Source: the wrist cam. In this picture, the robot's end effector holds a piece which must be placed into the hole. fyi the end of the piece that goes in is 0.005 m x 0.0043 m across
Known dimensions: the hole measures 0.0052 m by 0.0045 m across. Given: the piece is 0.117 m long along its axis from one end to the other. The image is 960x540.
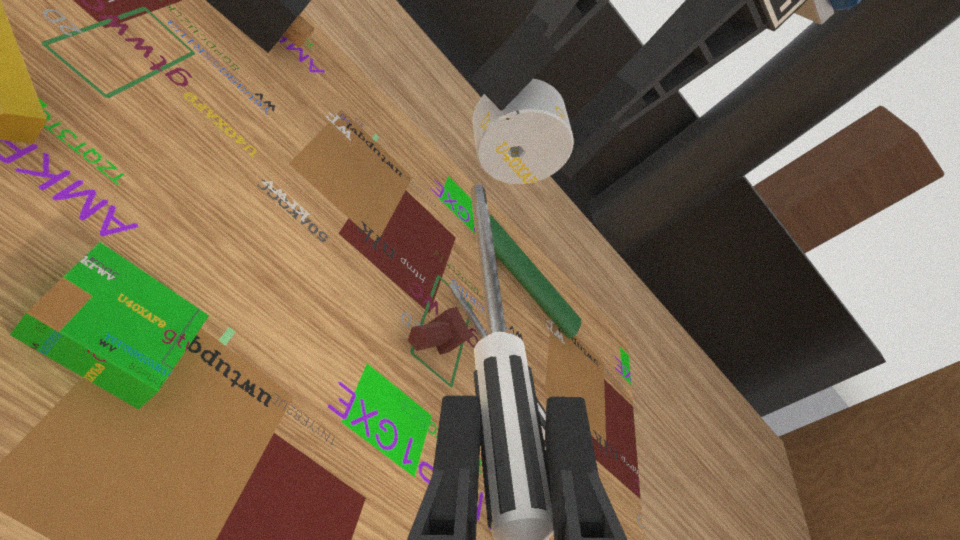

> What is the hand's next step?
Swing the piece's back end 8° to the far side, pivoting on its leading end. Twist it 11° counterclockwise, as seen from its back end. Shift the piece 14.0 mm right and 11.4 mm to the near side. Then push it straight in.
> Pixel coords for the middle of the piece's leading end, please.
(477, 189)
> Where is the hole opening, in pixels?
(515, 153)
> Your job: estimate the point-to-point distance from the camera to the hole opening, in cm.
20.1 cm
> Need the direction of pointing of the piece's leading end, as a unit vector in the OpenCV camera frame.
[-0.09, -0.71, 0.70]
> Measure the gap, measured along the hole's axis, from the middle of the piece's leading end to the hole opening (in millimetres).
1.9 mm
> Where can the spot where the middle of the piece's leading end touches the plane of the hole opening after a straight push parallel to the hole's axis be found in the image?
(477, 185)
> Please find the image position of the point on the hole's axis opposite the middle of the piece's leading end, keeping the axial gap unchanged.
(516, 157)
